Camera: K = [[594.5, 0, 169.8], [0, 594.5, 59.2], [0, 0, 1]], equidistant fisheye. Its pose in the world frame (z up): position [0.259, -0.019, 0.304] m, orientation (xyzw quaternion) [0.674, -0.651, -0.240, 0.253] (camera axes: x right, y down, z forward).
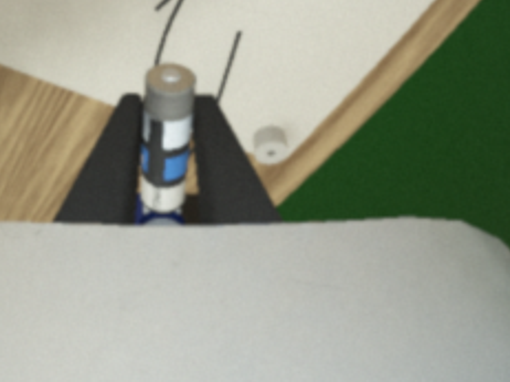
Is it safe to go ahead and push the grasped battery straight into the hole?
No. Tilt the grasped battery's back end 3° to the left, pivoting on its tip. Move the grasped battery 5.1 mm nearer to the camera. Then push it straight in.
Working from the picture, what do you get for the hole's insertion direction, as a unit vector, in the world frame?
[-0.99, -0.03, 0.09]
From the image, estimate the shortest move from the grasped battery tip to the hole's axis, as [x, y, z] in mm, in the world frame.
[0.5, 0.2, 5.1]
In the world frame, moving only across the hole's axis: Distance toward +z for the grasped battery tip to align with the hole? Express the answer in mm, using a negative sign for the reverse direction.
+5.1
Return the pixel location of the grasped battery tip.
(162, 198)
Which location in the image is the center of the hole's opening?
(161, 225)
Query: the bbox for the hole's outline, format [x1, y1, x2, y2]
[138, 208, 185, 244]
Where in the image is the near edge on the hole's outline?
(162, 244)
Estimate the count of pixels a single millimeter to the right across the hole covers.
3.0
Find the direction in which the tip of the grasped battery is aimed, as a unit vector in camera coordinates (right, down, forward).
[-0.05, 0.82, 0.58]
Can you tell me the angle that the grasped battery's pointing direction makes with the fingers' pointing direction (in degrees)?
69°
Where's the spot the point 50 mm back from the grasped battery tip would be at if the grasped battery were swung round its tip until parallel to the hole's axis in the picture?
(161, 77)
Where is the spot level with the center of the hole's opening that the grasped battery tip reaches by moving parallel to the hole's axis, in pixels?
(162, 214)
